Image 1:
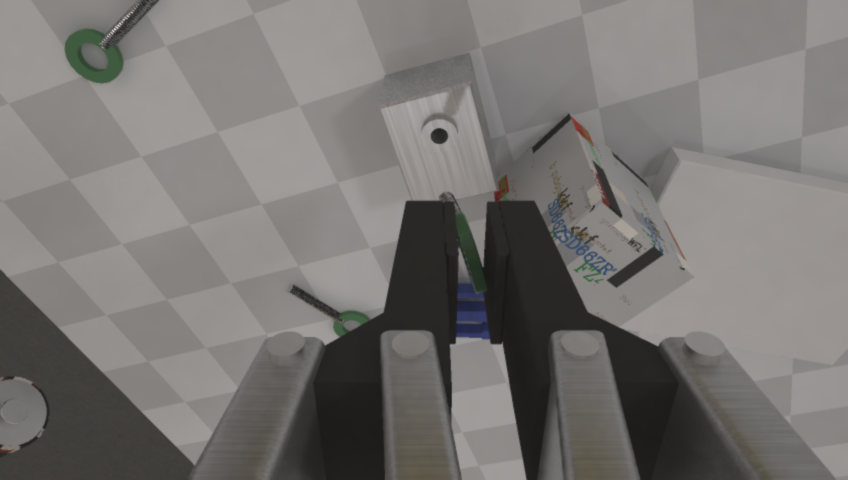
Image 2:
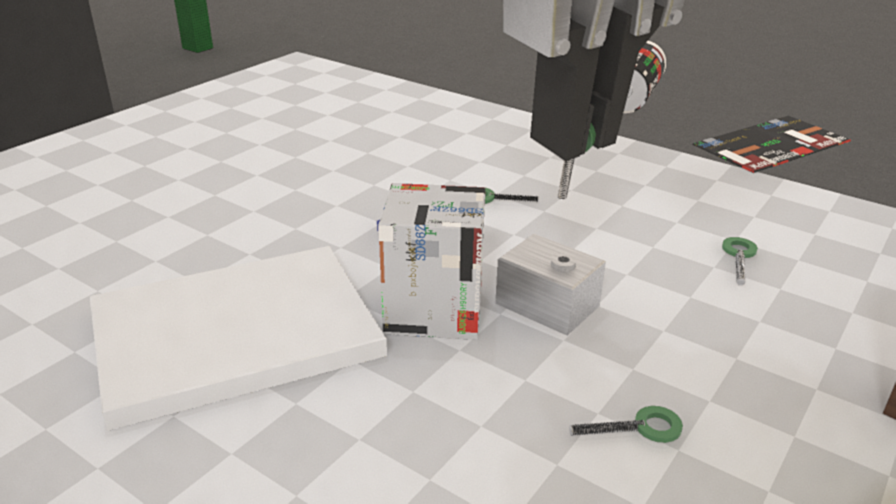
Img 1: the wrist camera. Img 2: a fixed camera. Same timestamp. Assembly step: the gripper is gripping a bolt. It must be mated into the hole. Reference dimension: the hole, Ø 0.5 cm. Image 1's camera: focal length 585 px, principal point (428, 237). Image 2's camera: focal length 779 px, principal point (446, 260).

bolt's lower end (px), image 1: (446, 198)
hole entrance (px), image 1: (439, 136)
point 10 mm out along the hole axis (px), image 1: (438, 153)
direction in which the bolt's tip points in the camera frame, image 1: [-0.11, -0.39, 0.91]
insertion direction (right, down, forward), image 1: [0.03, -0.60, 0.80]
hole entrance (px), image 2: (563, 259)
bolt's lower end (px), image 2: (562, 196)
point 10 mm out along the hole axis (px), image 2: (566, 238)
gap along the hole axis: 28.4 mm
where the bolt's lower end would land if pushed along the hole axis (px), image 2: (555, 258)
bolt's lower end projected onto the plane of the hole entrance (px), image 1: (446, 143)
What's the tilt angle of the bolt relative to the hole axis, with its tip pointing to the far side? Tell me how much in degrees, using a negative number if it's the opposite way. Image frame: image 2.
+15
